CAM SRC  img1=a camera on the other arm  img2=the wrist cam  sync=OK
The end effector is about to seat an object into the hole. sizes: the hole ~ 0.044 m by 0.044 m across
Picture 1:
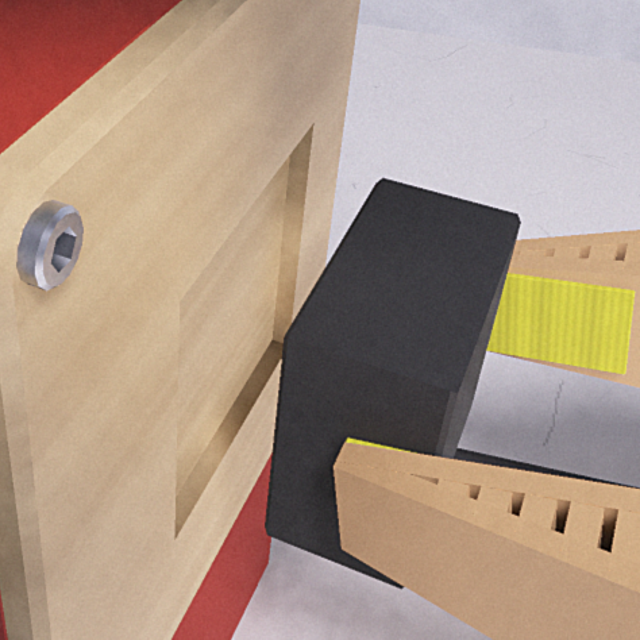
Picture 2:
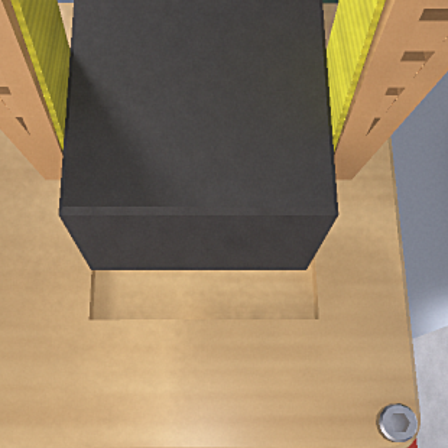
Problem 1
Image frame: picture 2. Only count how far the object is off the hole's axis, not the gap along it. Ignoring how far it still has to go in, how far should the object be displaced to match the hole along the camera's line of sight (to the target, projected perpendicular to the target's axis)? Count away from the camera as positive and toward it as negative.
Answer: -1.1 mm
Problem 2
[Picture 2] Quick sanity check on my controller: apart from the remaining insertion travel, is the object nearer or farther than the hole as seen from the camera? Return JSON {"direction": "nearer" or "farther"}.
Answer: {"direction": "farther"}
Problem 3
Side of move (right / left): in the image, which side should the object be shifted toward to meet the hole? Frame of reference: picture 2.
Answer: Right
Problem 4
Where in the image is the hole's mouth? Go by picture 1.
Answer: [245, 327]
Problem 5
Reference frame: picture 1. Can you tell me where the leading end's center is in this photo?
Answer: [320, 351]
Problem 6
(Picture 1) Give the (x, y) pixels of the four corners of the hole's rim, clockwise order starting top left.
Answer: [313, 122], [289, 345], [174, 540], [179, 301]
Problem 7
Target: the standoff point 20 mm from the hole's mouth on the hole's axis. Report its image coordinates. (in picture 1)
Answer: [381, 373]
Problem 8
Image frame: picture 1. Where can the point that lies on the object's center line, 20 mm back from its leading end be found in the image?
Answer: [465, 400]
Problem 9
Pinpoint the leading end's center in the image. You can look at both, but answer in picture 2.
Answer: [198, 176]
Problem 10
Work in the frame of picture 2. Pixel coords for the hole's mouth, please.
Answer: [203, 214]
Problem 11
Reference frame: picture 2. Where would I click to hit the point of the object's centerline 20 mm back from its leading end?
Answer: [198, 91]
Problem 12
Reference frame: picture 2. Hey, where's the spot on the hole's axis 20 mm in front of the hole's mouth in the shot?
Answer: [204, 152]
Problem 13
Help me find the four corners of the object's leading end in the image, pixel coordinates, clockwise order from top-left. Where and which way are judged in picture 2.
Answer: [105, 93], [291, 93], [301, 267], [96, 267]
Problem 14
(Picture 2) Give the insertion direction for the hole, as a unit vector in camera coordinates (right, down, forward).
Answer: [-0.01, 0.22, 0.98]
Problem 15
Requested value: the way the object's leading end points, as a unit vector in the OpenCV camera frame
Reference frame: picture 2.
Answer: [-0.01, 0.22, 0.97]
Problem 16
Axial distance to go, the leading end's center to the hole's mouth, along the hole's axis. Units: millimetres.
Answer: 11.6 mm
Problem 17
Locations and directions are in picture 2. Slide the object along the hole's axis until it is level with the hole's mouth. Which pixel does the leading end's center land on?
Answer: [198, 209]
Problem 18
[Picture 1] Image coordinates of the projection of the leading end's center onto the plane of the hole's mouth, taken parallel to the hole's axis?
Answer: [243, 326]
